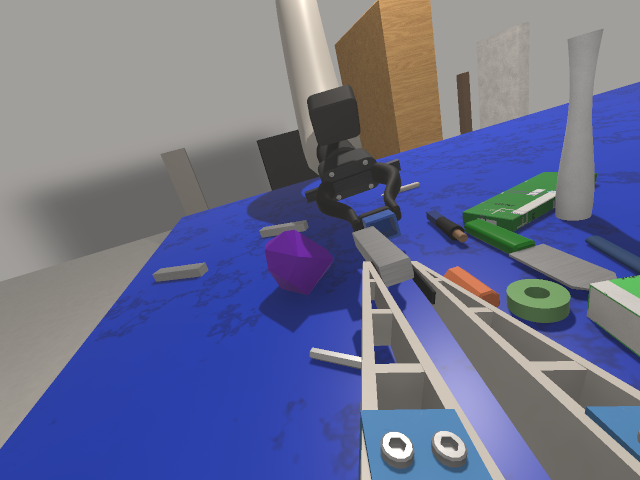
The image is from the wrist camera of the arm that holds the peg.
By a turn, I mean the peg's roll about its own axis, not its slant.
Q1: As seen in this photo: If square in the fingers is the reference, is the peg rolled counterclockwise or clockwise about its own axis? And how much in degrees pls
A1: Counterclockwise, 17°
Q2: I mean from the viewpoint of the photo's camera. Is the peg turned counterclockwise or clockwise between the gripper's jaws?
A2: Counterclockwise
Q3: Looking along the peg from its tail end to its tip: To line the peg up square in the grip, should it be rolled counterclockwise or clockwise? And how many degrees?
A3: Clockwise, 17°
